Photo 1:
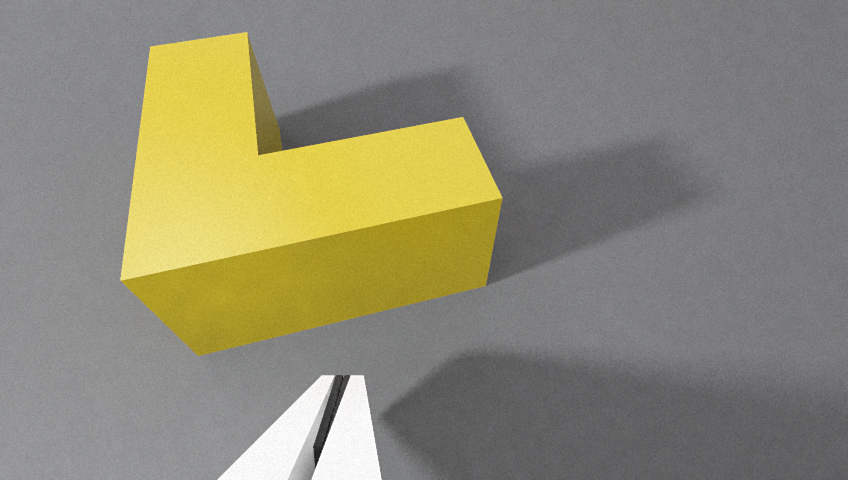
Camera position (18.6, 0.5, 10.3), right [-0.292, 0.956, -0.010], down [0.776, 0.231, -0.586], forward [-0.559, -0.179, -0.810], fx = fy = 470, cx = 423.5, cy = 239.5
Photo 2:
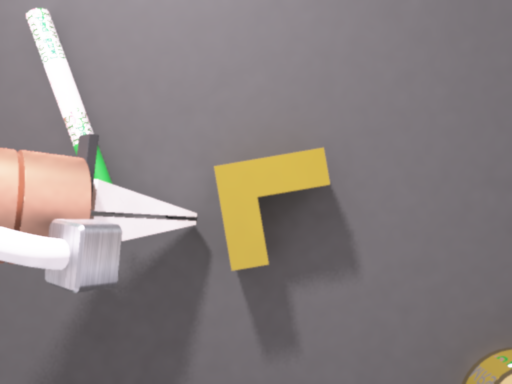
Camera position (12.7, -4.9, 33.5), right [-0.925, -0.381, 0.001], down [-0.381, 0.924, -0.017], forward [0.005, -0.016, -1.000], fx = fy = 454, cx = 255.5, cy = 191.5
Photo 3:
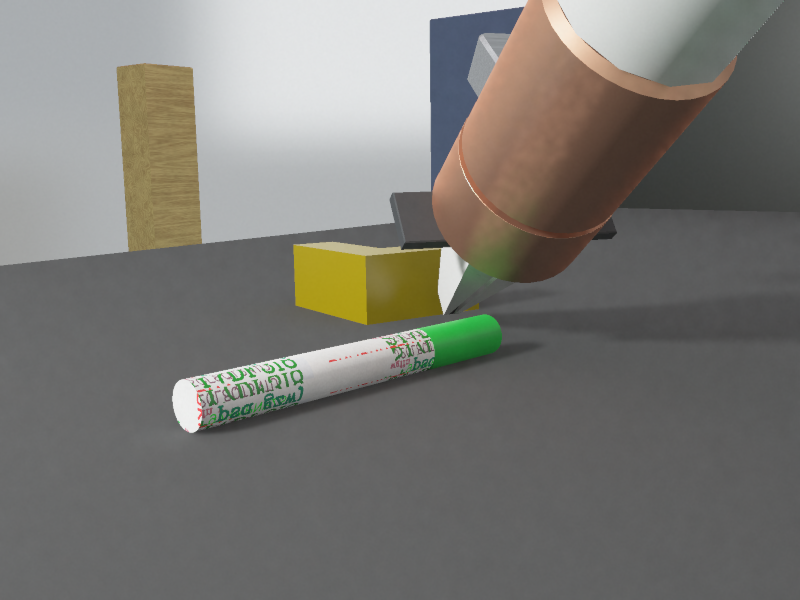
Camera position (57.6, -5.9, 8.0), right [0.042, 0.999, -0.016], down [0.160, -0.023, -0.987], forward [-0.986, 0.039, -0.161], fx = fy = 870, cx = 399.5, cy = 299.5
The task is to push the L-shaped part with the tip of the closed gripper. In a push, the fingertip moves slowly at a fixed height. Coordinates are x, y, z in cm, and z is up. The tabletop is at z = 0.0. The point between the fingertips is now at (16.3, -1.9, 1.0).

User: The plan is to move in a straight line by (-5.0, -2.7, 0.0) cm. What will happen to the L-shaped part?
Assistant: It slides, and turns counterclockwise by about 15° (seen from above).

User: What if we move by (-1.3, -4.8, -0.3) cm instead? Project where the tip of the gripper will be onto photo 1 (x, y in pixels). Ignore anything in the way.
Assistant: (178, 291)

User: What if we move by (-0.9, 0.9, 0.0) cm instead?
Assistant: (404, 371)

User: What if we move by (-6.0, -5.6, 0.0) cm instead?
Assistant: (245, 143)

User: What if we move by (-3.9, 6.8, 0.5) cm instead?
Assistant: (717, 308)

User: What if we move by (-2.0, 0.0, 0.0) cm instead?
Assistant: (381, 311)
